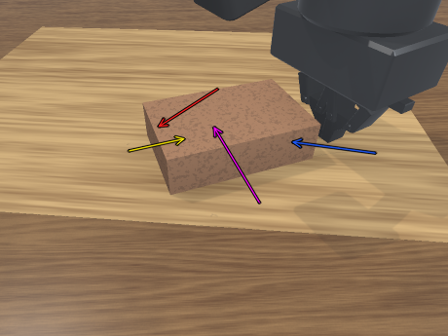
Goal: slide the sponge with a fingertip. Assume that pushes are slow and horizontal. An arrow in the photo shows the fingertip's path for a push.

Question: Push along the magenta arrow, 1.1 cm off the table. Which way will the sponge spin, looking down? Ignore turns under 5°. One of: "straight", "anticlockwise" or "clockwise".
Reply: clockwise
